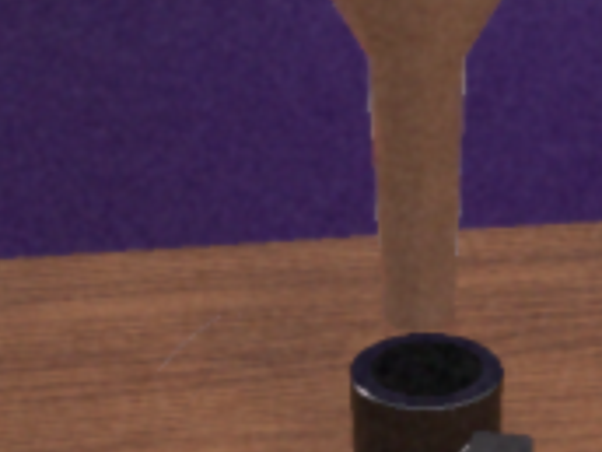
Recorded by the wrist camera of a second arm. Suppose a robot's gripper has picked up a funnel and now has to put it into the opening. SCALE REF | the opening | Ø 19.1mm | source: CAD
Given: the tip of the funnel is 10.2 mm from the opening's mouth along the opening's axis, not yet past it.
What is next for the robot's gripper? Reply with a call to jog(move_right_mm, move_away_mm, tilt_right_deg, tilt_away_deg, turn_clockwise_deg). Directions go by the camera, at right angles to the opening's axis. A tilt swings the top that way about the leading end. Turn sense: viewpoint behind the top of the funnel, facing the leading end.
jog(1.1, 0.4, 0, 0, 0)

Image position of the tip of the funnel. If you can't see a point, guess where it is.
(419, 315)

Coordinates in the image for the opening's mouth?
(426, 367)

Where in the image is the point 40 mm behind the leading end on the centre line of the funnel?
(416, 75)

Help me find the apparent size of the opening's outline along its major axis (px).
113 px

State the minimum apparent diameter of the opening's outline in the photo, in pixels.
56 px

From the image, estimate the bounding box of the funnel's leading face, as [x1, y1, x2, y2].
[383, 299, 454, 332]

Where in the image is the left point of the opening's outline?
(369, 368)

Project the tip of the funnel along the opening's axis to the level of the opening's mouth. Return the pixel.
(419, 369)
